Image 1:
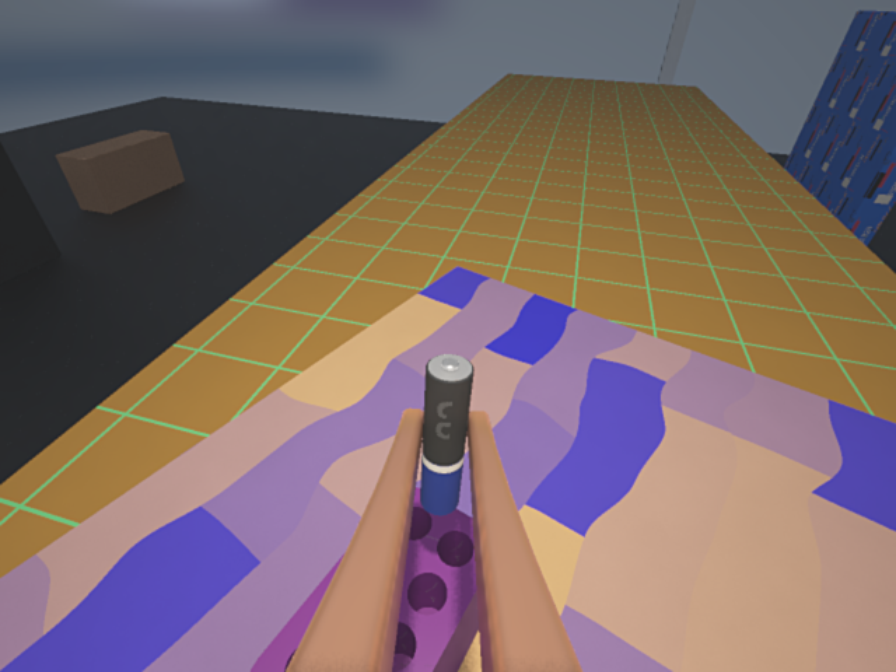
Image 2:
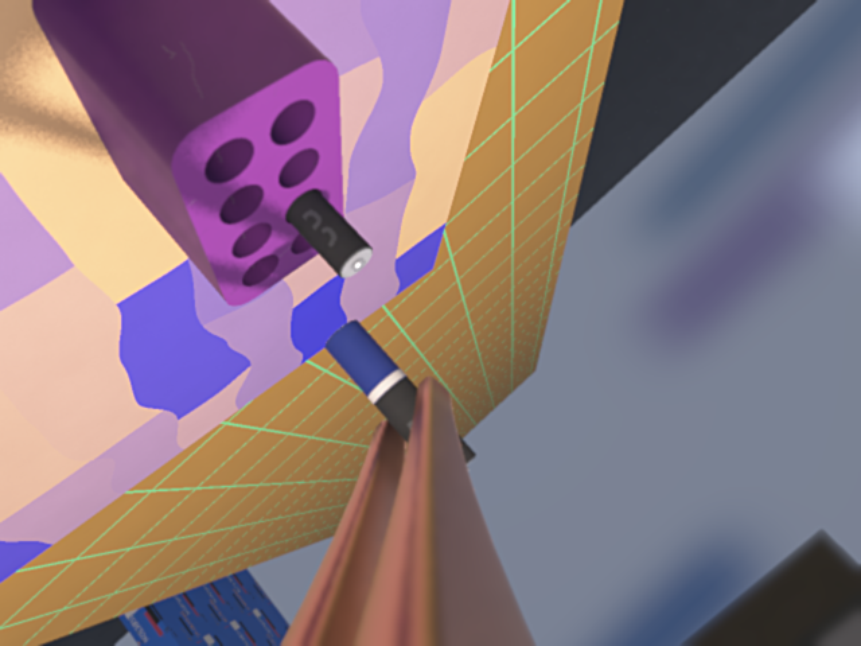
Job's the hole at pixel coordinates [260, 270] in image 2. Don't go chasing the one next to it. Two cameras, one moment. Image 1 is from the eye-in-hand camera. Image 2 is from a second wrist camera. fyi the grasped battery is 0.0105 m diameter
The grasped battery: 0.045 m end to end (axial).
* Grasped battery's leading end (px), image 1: (439, 499)
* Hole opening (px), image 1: (455, 548)
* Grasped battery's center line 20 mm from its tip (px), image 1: (443, 446)
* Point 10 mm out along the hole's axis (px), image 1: (456, 530)
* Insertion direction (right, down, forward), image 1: [-0.03, 0.79, 0.61]
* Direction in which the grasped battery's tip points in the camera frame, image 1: [-0.06, 0.84, 0.54]
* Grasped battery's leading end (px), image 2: (340, 333)
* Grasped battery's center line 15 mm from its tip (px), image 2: (380, 378)
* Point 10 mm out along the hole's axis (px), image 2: (284, 297)
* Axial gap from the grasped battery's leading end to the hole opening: 28 mm
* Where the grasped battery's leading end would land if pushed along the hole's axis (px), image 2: (271, 255)
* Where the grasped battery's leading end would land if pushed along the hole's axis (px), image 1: (438, 552)
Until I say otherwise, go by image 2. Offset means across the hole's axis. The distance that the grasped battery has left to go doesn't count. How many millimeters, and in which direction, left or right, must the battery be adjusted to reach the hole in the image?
5 mm, left
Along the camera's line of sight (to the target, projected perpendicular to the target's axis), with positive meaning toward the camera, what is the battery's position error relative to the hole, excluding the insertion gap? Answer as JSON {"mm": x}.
{"mm": 3}
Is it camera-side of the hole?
Yes.
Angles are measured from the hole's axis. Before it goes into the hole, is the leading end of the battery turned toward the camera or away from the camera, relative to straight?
toward
